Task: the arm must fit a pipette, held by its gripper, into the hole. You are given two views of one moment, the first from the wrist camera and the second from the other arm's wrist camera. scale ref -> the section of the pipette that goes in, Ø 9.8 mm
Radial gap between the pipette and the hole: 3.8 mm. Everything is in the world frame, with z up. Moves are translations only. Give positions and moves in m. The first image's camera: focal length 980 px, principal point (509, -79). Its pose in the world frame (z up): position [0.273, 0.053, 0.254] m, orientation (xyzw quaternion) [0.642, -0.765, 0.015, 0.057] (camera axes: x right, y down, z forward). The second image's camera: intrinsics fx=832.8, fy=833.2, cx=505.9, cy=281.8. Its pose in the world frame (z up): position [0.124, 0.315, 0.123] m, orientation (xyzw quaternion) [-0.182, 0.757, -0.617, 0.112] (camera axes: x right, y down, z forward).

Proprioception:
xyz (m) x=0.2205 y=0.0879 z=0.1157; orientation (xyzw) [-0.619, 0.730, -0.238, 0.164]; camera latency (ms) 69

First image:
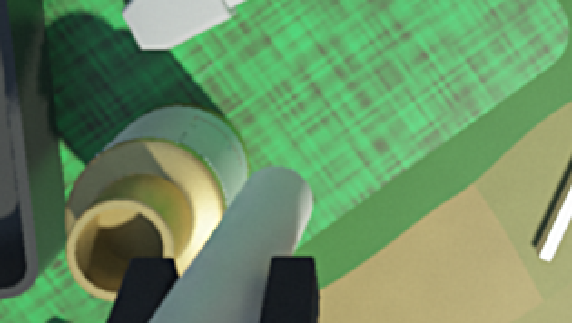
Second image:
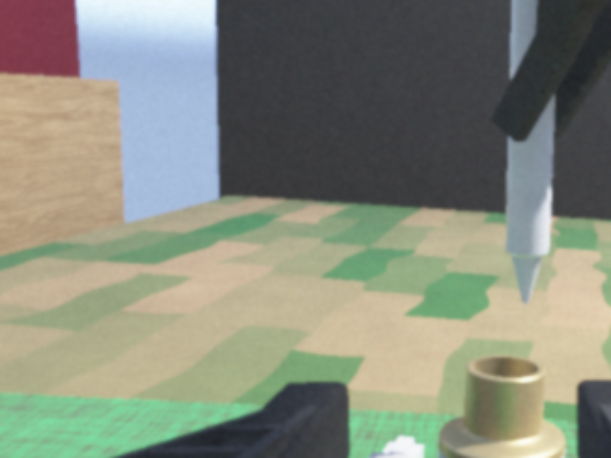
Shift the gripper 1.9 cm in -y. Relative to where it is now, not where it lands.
x=0.0000 y=-0.0190 z=0.0000
